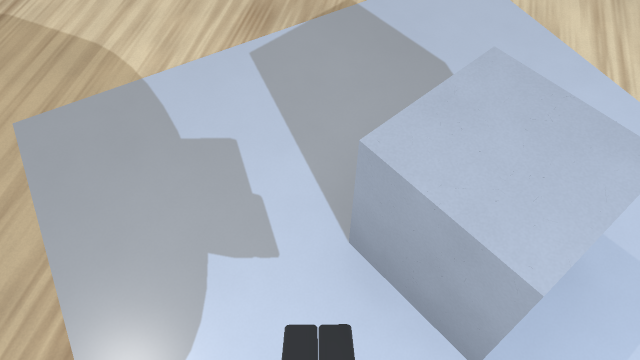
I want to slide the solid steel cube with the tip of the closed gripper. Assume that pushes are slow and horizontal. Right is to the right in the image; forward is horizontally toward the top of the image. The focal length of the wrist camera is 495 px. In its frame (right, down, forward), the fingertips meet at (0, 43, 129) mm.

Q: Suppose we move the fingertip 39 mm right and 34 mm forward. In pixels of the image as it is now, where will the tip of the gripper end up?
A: (449, 231)

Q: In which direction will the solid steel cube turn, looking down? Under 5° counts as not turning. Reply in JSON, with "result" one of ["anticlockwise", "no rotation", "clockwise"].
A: {"result": "no rotation"}

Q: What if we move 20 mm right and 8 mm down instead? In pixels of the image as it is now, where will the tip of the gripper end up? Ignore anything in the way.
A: (390, 355)

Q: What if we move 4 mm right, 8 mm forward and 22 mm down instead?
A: (333, 341)
